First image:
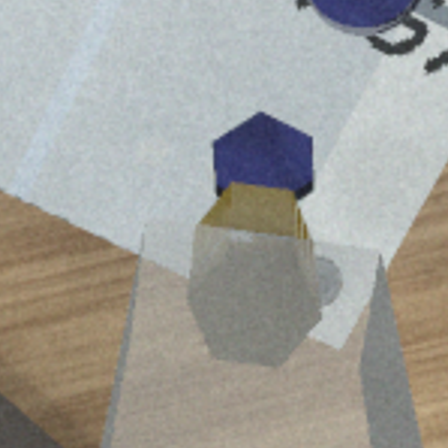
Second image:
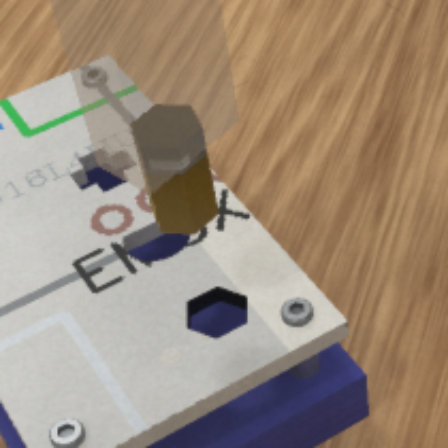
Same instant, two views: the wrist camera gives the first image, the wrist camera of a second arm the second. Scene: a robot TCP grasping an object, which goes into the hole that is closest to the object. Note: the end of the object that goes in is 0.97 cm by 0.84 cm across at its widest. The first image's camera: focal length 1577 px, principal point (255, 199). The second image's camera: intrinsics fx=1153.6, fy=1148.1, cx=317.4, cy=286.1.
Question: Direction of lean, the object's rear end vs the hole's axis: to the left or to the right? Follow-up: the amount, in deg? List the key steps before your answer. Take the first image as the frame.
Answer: Tip at (254, 233)
30 mm back along its center line: (254, 395)
If it were straight, that would be at (254, 395)
The difference has a component of 0.0 px to the left
At about 15.83 px/mm, that's 0.0 / 15.83 = 0.0 mm
Its rear end leans asin(0.0 / 30) = 0° that way
Answer: 0 degrees
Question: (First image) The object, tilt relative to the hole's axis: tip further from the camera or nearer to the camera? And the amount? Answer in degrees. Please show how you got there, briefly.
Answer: Tip at (254, 233)
30 mm back along its center line: (254, 395)
If it were straight, that would be at (254, 395)
The difference has a component of 0.0 px further from the camera
At about 14.49 px/mm, that's 0.0 / 14.49 = 0.0 mm
Its rear end leans asin(0.0 / 30) = 0° that way
Answer: 0 degrees
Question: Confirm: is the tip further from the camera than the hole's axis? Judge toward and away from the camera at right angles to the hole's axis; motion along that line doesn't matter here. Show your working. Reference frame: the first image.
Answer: The first image: tip at (254, 233), hole at (263, 166)
The second image: tip at (185, 213), hole at (217, 312)
Let g be the gap along the axis, d the offset away from the first image's camera, and s the offset to the right in the first image
s ≈ -0.8 mm
In the first image it looks 5.4 mm out along the axis: 0.3 g + 0.95 d + 0.01 s = 5.4
In the second image it looks 14.5 mm out along the axis: 0.66 g - 0.51 d + 0.55 s = 14.5
Solving: g = 21.7 mm, d = -1.2 mm
Answer: no
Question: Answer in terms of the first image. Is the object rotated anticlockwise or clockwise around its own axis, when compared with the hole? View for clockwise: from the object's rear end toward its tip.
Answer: anticlockwise
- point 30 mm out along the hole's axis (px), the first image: (265, 284)
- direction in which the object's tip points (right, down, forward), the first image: [0.00, -0.32, 0.95]
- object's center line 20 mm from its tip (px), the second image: (160, 101)
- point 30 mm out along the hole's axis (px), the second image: (186, 168)
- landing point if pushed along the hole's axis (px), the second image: (207, 313)
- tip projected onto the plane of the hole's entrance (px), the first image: (254, 155)
